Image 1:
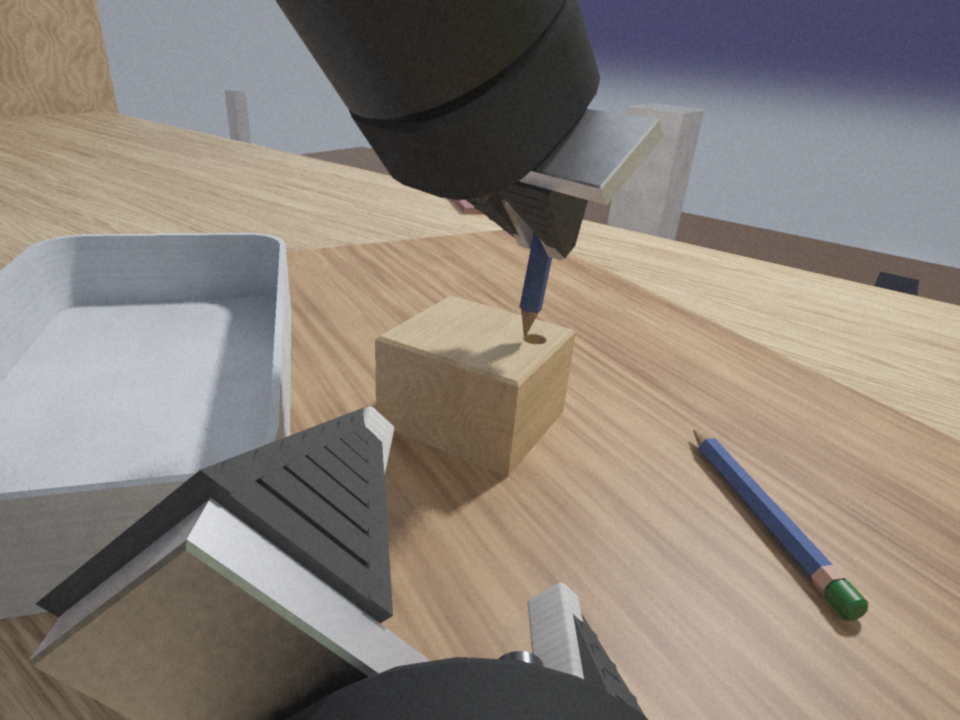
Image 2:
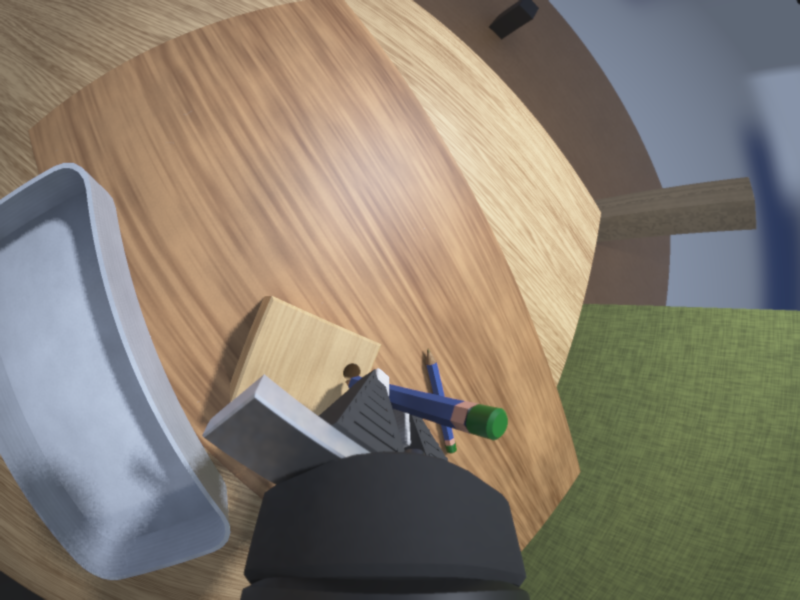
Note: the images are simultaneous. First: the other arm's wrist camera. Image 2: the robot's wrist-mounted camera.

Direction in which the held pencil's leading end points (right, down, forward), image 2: [-0.54, 0.07, 0.84]

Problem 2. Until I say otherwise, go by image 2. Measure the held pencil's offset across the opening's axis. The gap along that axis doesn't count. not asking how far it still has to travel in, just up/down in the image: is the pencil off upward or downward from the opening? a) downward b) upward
a

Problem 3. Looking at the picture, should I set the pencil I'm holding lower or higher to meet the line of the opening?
higher
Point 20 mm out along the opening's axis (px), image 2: (369, 382)
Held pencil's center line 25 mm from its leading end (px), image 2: (372, 390)
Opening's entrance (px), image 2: (351, 372)
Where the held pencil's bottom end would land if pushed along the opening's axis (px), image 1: (524, 341)

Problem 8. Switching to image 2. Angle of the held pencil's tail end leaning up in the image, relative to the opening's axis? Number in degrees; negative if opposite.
+5

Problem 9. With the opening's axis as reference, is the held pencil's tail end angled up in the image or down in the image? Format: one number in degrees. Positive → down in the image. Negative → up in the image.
-5
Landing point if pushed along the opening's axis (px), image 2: (344, 380)
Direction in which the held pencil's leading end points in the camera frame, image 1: [-0.15, 0.91, 0.39]

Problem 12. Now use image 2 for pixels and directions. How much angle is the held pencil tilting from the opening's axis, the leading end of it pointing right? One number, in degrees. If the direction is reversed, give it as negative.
-5
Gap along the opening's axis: 2.3 mm
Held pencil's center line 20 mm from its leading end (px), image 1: (535, 283)
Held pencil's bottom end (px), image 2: (346, 381)
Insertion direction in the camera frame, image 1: [-0.07, 0.88, 0.47]
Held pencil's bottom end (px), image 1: (524, 336)
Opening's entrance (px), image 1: (534, 338)
